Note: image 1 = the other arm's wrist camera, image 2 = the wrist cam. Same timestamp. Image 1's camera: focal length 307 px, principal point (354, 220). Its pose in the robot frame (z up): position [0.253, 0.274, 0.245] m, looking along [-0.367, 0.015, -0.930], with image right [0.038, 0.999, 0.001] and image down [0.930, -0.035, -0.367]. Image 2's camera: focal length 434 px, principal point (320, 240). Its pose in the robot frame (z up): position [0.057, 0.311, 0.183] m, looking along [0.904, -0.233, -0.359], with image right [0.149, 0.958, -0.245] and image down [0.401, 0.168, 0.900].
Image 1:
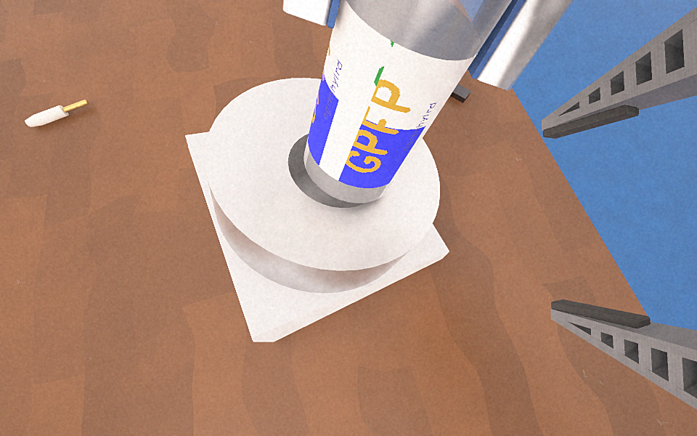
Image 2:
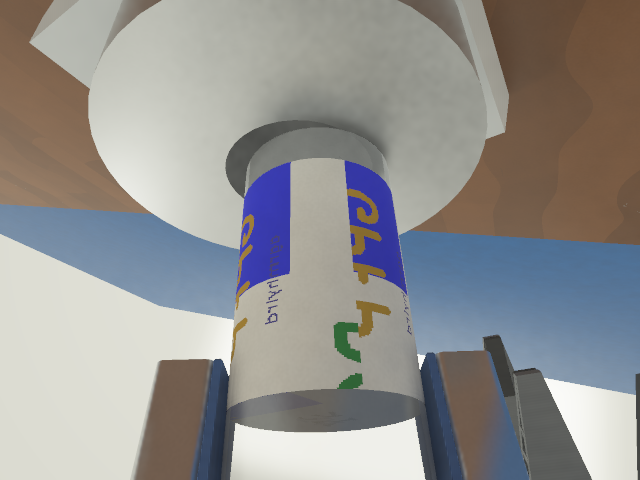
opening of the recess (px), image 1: (336, 166)
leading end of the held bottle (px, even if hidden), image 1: (348, 167)
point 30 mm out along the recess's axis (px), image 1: (353, 120)
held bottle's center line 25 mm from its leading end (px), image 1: (365, 129)
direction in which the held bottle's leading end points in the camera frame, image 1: [-0.29, 0.50, 0.81]
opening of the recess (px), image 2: (299, 174)
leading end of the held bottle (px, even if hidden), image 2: (317, 176)
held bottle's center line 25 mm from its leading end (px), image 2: (319, 242)
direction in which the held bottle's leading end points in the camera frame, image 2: [-0.03, -0.84, 0.55]
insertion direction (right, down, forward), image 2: [-0.01, -0.86, 0.51]
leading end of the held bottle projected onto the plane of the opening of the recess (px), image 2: (317, 173)
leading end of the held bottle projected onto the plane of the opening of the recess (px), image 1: (348, 168)
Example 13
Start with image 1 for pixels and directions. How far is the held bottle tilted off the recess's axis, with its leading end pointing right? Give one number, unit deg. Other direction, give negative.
-1
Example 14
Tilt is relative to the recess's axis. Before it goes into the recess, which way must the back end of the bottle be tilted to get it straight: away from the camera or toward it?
The back end must be tilted 3° toward the camera.
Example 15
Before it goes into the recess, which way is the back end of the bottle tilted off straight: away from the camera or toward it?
The back end is tilted 3° away from the camera.
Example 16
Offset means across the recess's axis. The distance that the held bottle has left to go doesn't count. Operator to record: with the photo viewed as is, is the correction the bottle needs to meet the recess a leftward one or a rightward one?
Leftward
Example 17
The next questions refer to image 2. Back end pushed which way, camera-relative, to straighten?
Away from the camera.
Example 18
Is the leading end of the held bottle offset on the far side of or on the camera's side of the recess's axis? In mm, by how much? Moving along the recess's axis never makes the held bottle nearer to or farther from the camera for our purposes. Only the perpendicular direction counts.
0.6 mm to the camera's side
